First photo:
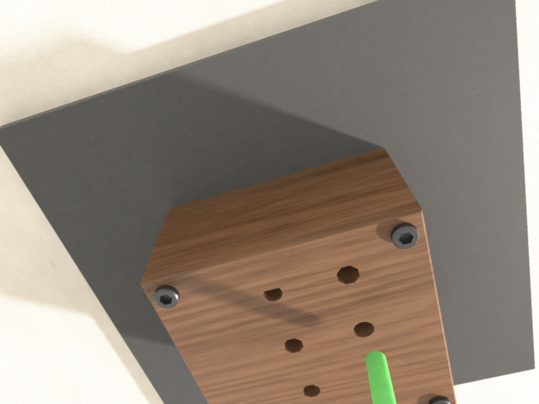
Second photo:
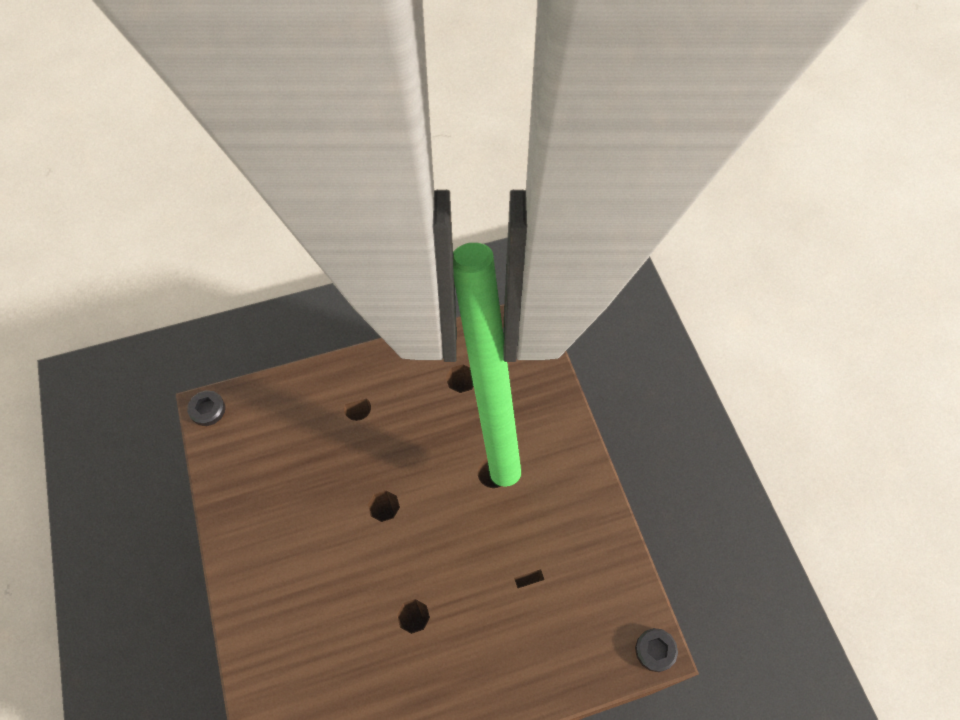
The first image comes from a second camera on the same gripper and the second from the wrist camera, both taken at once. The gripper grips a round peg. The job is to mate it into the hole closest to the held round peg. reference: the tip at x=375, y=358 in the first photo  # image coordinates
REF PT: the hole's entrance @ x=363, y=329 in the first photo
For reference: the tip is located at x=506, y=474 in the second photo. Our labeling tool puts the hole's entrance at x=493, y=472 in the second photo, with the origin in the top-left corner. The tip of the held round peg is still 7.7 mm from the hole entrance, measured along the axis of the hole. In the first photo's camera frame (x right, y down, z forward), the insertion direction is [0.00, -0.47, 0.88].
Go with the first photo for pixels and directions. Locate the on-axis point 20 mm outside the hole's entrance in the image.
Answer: x=379, y=388
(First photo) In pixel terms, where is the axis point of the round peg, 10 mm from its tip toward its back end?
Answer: x=380, y=382
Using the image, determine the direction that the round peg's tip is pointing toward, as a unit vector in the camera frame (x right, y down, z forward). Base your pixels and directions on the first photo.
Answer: [0.11, -0.28, 0.95]
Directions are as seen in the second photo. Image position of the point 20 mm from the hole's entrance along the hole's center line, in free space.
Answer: x=495, y=432
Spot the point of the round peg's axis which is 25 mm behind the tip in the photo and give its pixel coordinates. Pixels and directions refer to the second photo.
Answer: x=492, y=388
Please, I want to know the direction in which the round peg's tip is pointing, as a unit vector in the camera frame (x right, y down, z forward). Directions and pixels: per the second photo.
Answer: [0.11, 0.62, 0.78]
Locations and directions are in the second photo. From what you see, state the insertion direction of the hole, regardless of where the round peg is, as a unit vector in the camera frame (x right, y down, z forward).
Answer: [0.00, 0.45, 0.89]
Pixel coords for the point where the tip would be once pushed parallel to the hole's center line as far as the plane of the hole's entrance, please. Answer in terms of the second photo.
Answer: x=504, y=488
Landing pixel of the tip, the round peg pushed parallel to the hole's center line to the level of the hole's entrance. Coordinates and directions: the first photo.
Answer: x=370, y=337
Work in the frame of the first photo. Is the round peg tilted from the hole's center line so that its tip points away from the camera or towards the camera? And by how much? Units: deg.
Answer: 13° away
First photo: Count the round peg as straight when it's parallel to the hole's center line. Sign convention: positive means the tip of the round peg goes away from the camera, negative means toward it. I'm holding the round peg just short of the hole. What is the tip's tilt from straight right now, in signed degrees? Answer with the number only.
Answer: 13
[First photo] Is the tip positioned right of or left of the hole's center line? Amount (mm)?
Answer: 1.1 mm right
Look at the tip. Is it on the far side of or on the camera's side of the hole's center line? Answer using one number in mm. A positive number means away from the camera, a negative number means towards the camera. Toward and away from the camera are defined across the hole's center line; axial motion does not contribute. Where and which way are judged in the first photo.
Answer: +3.4
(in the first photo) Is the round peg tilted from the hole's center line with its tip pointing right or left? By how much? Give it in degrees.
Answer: 3° right
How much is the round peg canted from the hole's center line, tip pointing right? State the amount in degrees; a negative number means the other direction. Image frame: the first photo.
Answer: +3
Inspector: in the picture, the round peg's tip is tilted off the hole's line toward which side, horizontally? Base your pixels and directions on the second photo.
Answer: Right
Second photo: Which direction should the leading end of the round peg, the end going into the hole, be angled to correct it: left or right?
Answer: left
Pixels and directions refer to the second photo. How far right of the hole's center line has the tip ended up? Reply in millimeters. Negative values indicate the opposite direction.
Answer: +2.2
